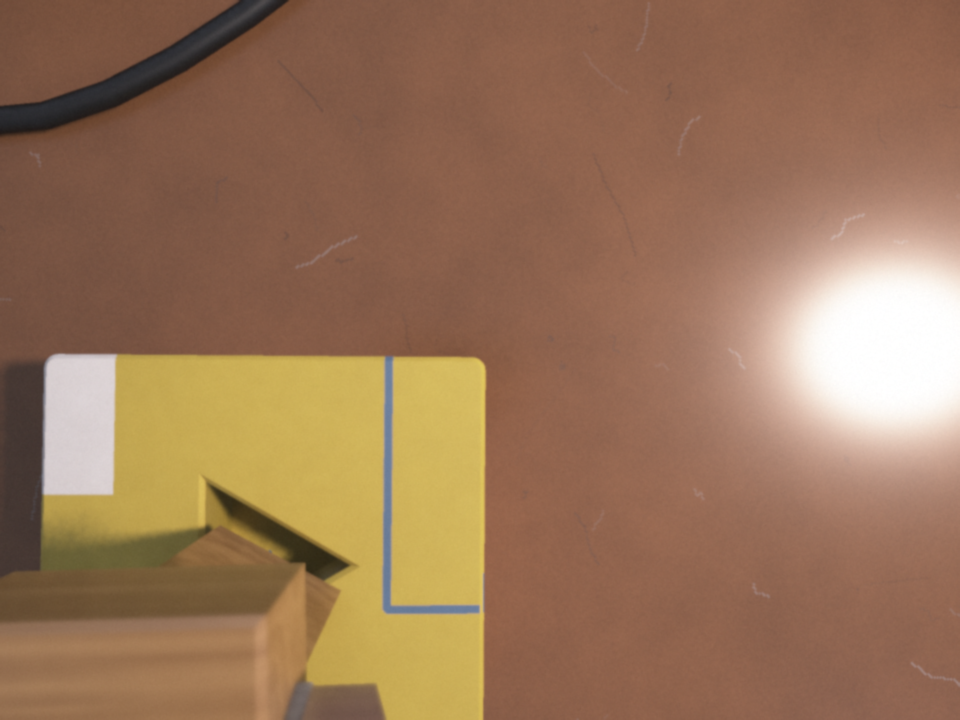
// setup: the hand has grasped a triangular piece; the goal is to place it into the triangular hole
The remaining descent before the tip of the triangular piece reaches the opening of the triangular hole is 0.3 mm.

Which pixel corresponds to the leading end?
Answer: [261, 593]

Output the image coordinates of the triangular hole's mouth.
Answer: [252, 566]

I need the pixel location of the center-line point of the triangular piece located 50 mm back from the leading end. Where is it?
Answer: [181, 688]

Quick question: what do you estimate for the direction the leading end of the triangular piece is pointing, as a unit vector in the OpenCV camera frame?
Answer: [-0.05, 0.02, 1.00]

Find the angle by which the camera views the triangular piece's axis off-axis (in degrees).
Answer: 19 degrees

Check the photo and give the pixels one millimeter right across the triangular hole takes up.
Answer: 5.0

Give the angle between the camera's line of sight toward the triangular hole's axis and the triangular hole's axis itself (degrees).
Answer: 18 degrees

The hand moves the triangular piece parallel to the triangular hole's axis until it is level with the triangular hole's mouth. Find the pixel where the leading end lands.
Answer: [261, 592]

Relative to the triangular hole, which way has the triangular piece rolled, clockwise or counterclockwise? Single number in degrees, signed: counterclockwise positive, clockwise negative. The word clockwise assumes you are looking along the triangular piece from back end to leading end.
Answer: +2

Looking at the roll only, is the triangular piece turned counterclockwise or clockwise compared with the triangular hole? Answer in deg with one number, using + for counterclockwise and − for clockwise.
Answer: +2

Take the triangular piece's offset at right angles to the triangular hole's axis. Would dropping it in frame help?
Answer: No

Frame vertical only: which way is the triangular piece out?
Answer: Toward the bottom

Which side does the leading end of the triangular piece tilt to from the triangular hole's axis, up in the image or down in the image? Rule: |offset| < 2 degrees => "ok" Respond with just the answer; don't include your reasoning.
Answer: ok

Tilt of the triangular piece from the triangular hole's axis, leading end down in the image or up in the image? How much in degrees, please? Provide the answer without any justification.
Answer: 0 degrees
